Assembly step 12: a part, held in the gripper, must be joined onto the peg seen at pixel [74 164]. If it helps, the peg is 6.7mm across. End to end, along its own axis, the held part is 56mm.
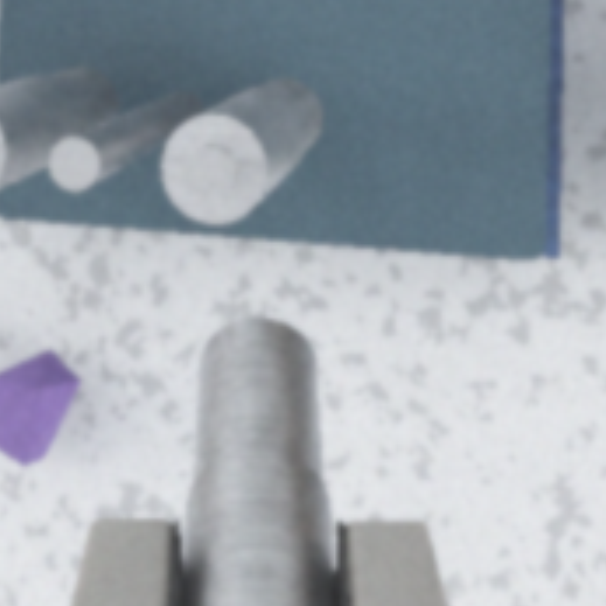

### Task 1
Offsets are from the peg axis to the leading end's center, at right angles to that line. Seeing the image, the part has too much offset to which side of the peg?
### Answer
The right
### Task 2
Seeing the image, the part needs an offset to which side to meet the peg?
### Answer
The left
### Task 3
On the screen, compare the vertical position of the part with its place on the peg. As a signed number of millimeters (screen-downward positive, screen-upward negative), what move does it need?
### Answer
-16.8 mm
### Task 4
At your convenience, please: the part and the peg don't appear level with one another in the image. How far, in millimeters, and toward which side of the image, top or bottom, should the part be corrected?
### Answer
Toward the top, 16.8 mm
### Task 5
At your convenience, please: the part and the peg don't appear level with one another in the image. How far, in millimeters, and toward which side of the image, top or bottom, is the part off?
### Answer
Toward the bottom, 16.8 mm
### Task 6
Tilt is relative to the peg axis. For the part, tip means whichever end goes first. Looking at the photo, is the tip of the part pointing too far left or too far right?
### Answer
It's pointing too far left.
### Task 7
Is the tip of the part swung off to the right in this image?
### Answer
No.
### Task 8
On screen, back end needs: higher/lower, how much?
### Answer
Higher, 24.6°
